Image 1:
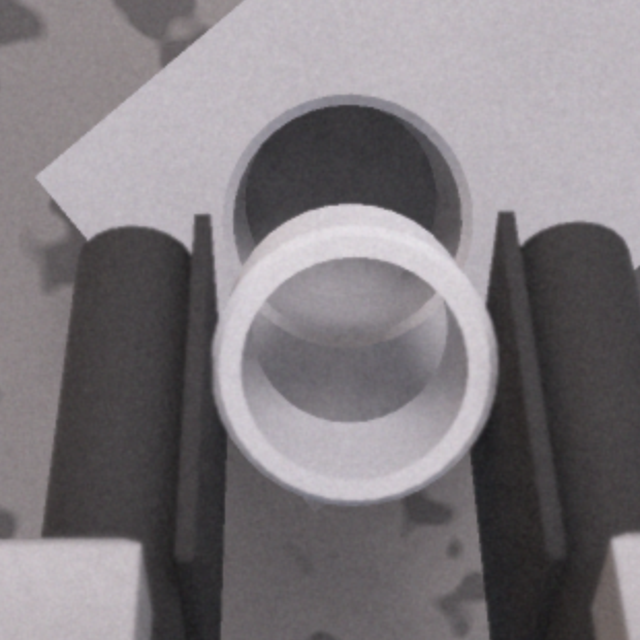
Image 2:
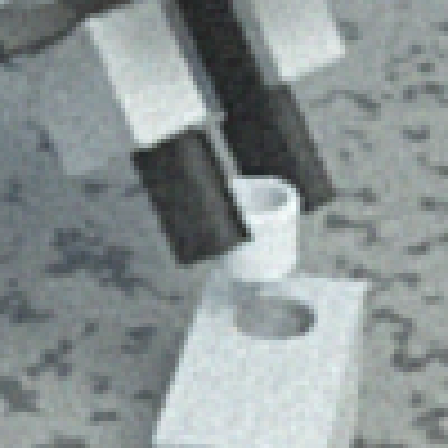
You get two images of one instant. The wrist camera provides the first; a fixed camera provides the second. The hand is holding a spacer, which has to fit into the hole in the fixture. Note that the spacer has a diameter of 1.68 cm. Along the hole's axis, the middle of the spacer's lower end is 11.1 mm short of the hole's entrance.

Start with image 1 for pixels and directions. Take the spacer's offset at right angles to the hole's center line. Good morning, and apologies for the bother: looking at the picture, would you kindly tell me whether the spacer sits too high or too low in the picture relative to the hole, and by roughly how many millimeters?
Too low, by 6.1 mm
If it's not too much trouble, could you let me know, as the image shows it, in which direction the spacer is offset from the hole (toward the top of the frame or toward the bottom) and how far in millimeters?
Toward the bottom of the frame, 6.1 mm
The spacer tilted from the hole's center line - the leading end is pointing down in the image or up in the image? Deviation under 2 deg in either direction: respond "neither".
neither
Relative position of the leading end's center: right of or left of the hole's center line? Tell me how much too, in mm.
Left, 0.1 mm
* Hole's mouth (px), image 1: (347, 223)
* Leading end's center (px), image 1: (349, 328)
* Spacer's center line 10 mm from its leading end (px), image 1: (352, 355)
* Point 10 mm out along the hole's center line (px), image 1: (351, 236)
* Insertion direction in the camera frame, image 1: [0.00, -0.26, 0.97]
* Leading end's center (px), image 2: (255, 259)
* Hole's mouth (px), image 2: (273, 315)
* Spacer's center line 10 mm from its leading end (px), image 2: (256, 217)
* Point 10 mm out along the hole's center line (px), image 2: (274, 275)
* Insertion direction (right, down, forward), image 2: [0.01, 0.78, 0.63]
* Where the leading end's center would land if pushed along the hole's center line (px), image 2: (254, 303)
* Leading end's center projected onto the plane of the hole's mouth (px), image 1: (345, 304)
